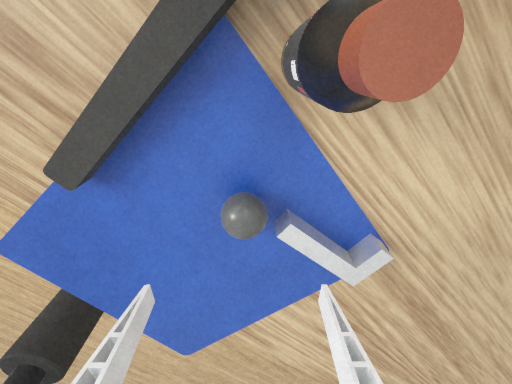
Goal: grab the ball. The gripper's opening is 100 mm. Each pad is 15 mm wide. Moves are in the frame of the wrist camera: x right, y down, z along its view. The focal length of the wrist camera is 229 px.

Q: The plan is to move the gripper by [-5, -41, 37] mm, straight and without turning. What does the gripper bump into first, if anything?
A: Nothing

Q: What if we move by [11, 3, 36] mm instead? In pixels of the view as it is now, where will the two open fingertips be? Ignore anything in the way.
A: [188, 275] and [320, 275]

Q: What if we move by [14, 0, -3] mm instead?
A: [173, 295] and [344, 295]

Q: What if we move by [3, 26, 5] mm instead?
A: [161, 332] and [322, 332]

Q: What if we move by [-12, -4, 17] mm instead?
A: [146, 275] and [295, 275]
